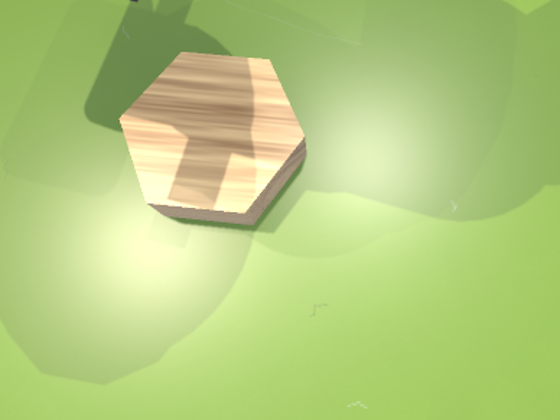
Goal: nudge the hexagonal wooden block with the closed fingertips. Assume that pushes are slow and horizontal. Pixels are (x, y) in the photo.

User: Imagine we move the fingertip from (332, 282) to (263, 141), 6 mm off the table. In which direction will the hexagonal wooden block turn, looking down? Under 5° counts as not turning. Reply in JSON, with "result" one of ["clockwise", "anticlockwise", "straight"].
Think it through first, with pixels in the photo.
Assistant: In the photo, it goes mostly up.
The center of mass is at (216, 137).
The push's line passes right of the center of mass.
Pushing up, right of the center of mass, turns it counterclockwise.
Answer: {"result": "anticlockwise"}
